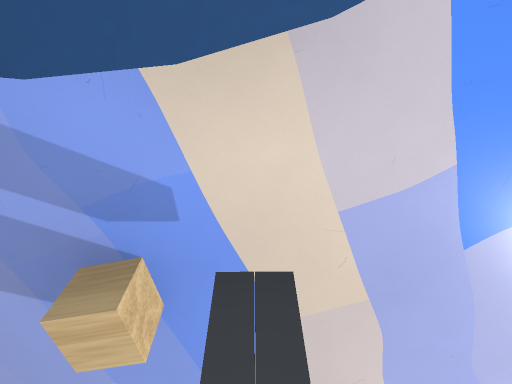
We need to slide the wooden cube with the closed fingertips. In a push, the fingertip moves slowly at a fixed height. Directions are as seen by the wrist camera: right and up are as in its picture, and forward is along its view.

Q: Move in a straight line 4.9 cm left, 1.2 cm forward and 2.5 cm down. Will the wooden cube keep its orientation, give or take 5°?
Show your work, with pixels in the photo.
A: The push goes from [254, 285] to [126, 341].
In the photo, it goes mostly left.
The center of mass is at [110, 312]. Projected to the push's height, it's at [101, 329].
The push's line passes below the center of mass.
Pushing left, below the center of mass, turns it clockwise.
Answer: No

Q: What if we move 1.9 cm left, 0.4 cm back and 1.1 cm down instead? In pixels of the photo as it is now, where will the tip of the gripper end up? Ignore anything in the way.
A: [197, 322]

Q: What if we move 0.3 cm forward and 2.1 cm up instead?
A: [254, 224]
